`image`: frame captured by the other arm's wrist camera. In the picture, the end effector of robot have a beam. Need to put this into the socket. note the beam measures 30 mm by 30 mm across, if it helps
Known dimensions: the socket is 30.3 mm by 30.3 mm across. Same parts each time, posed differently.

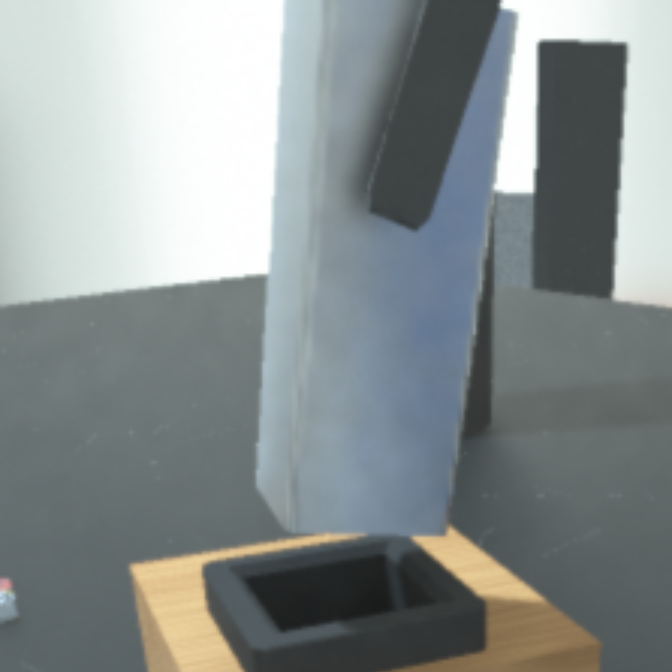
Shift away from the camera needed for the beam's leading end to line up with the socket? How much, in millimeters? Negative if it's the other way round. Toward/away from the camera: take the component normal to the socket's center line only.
-2
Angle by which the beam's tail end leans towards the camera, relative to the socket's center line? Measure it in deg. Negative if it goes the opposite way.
-2
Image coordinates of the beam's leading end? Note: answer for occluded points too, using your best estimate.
(349, 508)
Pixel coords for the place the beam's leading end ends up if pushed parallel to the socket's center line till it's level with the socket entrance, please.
(353, 577)

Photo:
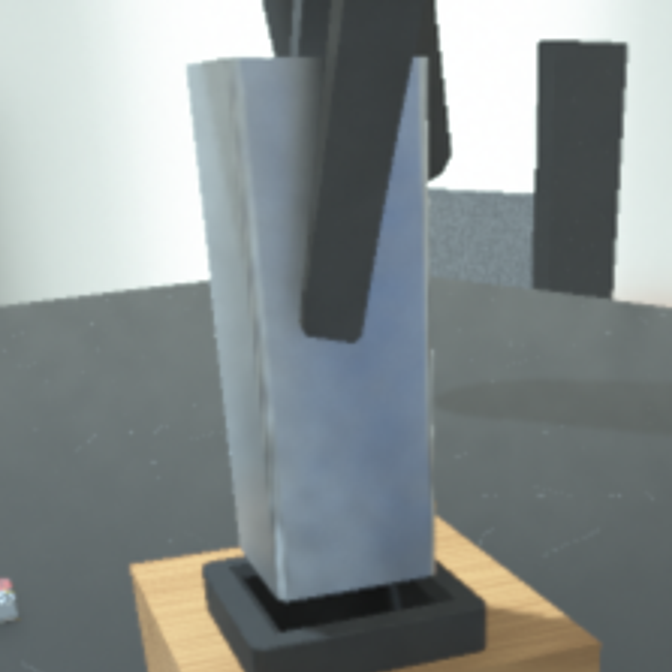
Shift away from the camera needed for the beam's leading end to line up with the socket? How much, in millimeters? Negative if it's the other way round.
0
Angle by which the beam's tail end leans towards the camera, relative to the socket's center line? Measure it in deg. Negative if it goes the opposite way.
0
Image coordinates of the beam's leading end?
(335, 559)
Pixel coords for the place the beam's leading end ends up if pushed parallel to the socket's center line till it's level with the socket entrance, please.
(337, 582)

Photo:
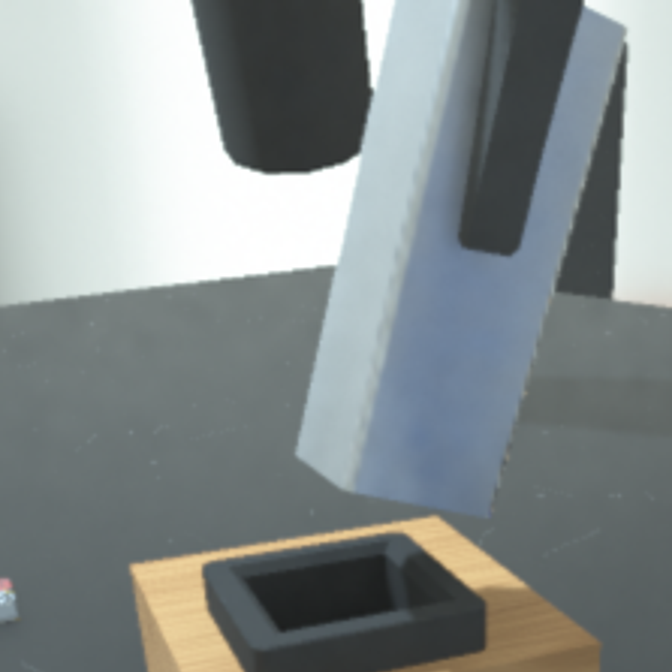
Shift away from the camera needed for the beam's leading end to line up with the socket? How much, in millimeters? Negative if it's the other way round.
-5
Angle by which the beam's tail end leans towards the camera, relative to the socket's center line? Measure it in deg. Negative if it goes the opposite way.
-8
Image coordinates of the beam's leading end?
(391, 485)
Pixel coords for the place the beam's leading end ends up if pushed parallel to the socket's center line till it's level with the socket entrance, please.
(394, 570)

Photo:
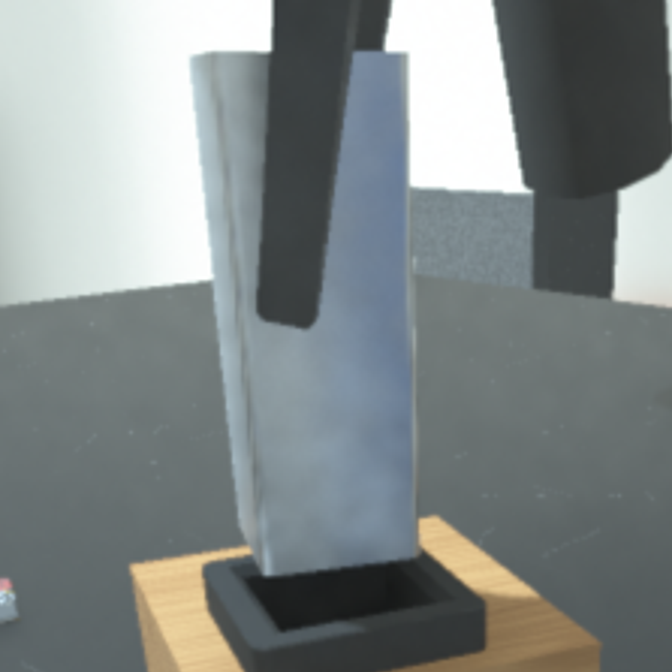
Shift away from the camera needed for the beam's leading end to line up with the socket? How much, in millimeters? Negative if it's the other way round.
-8
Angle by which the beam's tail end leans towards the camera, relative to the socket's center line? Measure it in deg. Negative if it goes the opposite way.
+1
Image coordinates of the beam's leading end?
(326, 538)
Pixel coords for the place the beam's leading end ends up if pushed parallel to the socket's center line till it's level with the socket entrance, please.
(328, 567)

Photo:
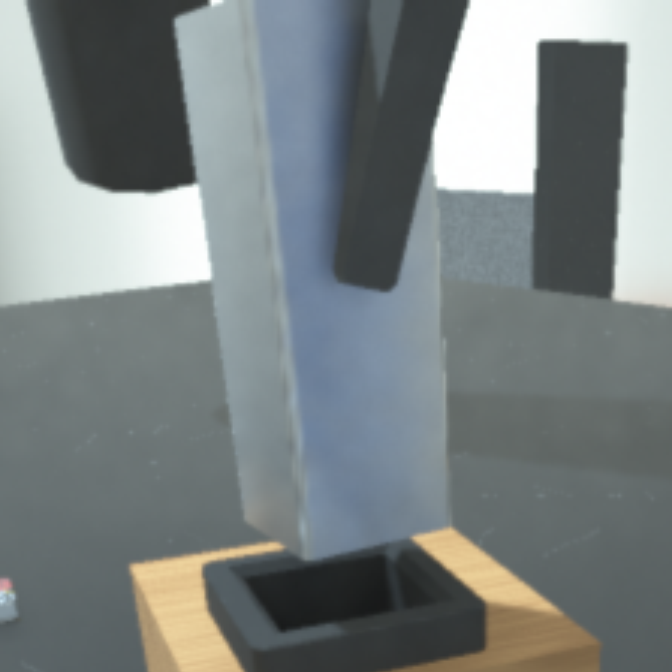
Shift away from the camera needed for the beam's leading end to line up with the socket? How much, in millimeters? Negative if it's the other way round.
-1
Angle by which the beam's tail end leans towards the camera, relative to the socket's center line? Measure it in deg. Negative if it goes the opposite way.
-2
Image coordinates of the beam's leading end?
(346, 522)
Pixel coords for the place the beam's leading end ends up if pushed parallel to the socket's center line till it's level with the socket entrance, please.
(350, 580)

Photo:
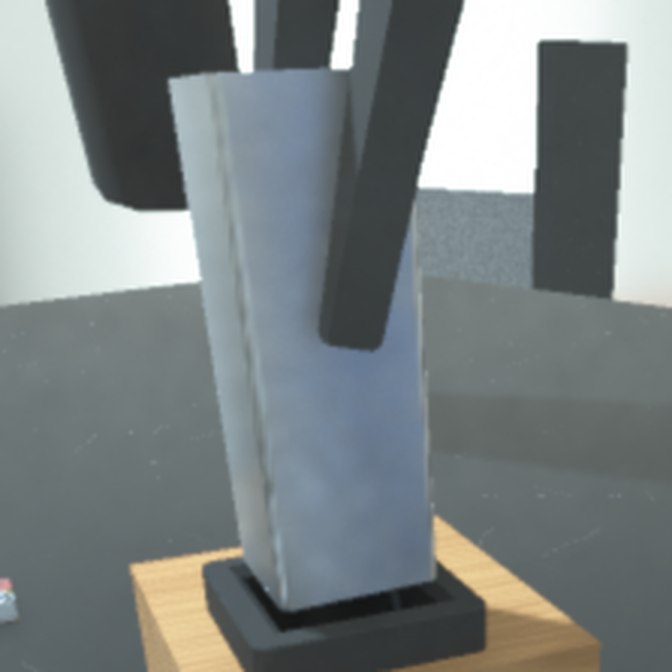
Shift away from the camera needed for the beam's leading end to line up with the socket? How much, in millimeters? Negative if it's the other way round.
0
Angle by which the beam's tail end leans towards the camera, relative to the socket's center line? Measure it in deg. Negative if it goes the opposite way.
+1
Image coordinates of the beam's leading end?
(337, 566)
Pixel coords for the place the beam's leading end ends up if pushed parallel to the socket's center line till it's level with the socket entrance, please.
(338, 582)
